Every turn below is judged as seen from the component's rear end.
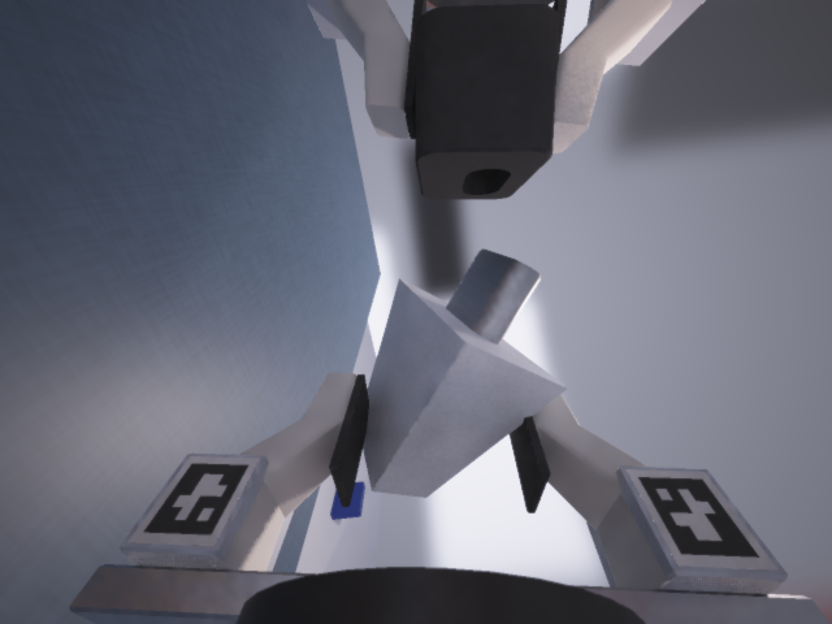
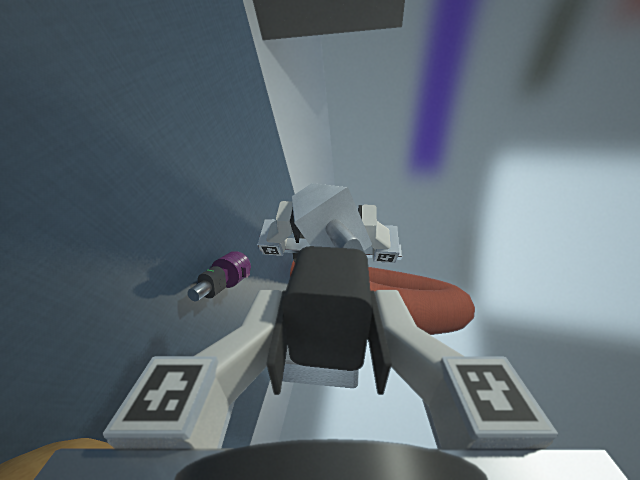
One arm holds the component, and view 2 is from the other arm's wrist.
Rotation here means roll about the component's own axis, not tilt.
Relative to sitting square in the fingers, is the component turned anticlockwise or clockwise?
Clockwise
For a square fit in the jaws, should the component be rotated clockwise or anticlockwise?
Anticlockwise
